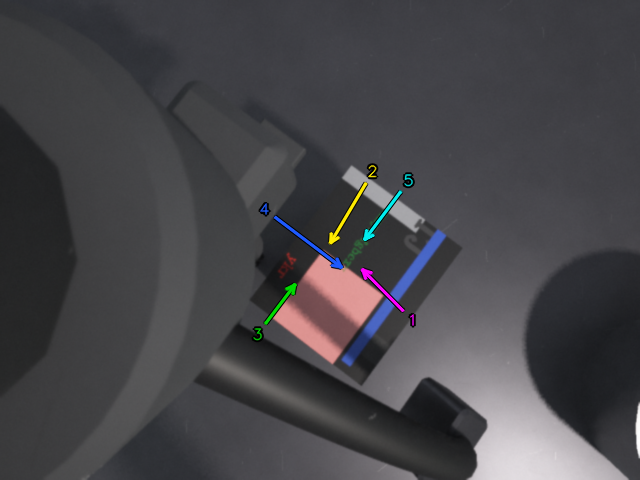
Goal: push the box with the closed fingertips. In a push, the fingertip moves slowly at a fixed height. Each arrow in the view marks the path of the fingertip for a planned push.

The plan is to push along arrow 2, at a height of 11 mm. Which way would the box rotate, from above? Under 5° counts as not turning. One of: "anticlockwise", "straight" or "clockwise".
anticlockwise

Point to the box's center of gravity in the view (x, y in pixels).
(348, 271)
